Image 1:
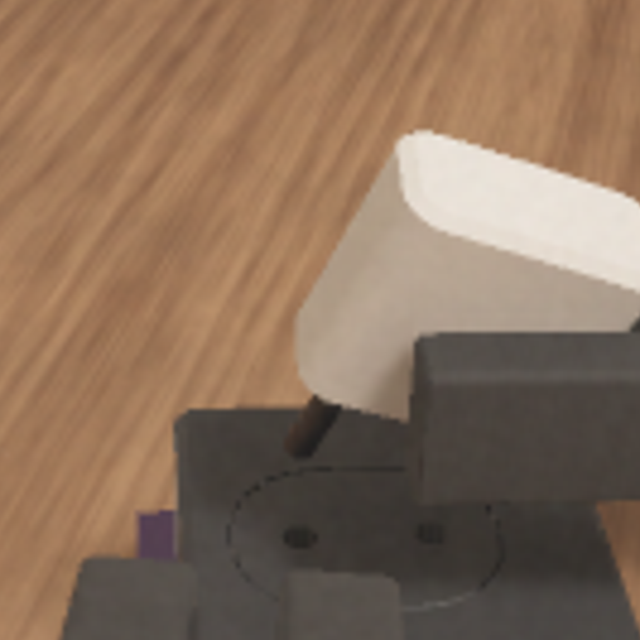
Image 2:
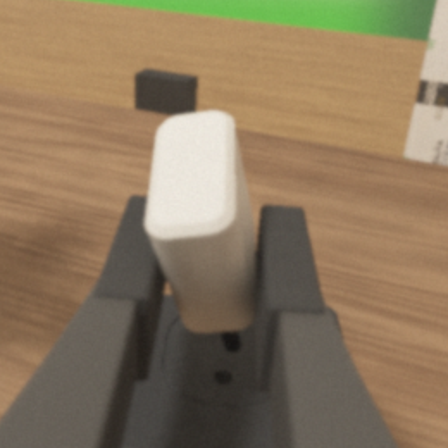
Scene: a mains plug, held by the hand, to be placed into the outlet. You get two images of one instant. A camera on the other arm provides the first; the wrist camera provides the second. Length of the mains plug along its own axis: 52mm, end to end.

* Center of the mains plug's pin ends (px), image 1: [360, 464]
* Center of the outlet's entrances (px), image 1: [366, 535]
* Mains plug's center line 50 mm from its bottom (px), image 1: [531, 216]
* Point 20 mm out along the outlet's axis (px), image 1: [374, 422]
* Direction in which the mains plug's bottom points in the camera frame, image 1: [-0.33, 0.54, 0.78]
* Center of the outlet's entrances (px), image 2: [223, 352]
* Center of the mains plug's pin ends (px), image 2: [233, 313]
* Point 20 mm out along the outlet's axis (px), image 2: [229, 288]
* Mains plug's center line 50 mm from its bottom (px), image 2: [193, 172]
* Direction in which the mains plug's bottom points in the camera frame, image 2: [0.21, 0.68, 0.70]
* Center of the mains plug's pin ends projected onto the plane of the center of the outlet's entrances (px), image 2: [229, 349]
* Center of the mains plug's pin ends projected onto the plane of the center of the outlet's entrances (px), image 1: [355, 528]
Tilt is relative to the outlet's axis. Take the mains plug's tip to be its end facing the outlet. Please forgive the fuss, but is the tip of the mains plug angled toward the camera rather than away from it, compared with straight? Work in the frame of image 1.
No
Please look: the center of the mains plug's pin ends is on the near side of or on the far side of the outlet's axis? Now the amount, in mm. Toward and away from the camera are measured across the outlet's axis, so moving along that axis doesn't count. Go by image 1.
Far side, 1.3 mm
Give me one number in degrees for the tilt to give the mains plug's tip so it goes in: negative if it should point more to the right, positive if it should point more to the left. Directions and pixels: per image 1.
-22°
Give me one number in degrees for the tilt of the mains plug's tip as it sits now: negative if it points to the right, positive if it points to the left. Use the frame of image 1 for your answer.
+22°
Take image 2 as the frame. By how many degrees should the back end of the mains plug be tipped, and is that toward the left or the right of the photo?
12°, toward the right.
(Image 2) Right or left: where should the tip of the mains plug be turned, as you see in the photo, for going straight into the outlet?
left
